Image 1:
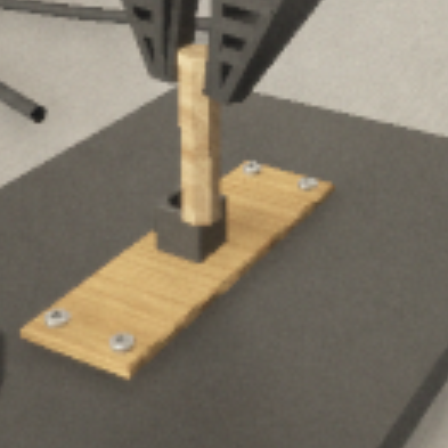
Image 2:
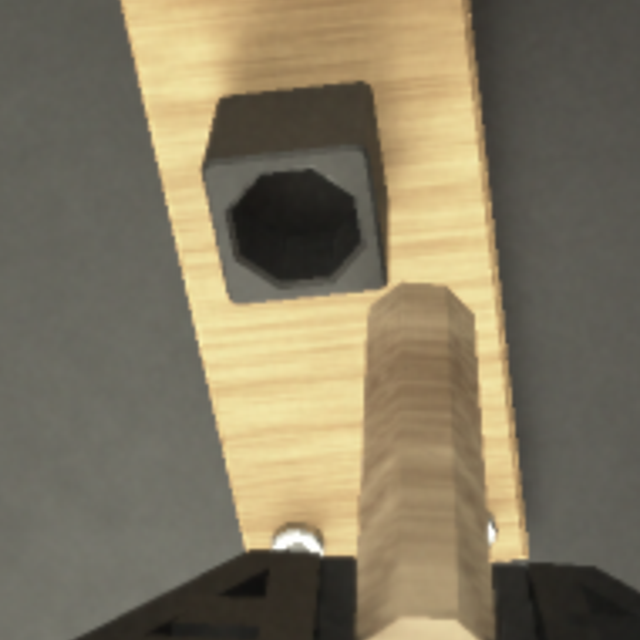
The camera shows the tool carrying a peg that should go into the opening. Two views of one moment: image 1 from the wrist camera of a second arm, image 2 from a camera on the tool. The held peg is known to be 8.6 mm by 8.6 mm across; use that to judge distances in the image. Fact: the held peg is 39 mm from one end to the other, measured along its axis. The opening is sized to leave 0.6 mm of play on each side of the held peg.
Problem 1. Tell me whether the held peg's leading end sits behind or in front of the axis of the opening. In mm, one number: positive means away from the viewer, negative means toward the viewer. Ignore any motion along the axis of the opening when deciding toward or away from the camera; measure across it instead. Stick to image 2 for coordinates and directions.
7.2
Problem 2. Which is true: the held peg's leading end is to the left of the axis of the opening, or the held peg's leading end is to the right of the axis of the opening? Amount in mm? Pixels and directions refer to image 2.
right, 10.3 mm
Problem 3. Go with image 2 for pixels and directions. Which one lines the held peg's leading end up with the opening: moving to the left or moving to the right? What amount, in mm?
left, 10.3 mm
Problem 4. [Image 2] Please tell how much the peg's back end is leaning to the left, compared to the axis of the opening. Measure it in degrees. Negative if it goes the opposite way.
0.0
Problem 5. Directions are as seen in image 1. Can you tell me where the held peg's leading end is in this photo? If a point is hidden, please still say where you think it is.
(201, 216)
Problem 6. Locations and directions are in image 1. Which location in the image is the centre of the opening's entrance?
(190, 199)
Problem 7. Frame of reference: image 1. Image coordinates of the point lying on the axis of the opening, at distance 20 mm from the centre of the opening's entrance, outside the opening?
(189, 122)
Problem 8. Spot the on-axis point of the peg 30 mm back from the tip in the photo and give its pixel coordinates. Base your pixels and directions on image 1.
(199, 93)
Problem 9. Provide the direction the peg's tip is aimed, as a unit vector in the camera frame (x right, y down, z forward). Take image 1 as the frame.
[-0.03, 0.88, 0.48]
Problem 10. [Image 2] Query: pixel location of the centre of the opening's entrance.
(296, 229)
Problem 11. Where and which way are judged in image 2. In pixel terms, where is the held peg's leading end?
(420, 326)
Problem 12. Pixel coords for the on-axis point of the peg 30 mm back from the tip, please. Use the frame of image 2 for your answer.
(422, 566)
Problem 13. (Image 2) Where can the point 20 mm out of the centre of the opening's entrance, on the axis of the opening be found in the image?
(279, 366)
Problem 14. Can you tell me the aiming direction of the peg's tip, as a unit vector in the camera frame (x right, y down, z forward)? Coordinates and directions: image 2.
[-0.03, -0.53, 0.85]
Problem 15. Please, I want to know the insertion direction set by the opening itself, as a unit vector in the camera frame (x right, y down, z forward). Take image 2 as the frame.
[-0.03, -0.53, 0.85]
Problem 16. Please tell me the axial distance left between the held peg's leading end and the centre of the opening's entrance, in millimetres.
2.1 mm
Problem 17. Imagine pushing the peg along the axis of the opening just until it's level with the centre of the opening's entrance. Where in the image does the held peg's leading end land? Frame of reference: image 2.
(419, 313)
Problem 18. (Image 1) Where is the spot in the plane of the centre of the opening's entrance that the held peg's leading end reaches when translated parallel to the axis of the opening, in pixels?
(202, 224)
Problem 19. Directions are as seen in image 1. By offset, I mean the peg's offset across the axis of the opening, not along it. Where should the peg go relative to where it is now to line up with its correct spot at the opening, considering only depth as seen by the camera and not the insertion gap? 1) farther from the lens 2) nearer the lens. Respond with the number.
1
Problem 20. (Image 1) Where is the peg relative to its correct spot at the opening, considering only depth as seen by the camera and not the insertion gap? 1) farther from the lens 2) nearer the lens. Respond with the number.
2
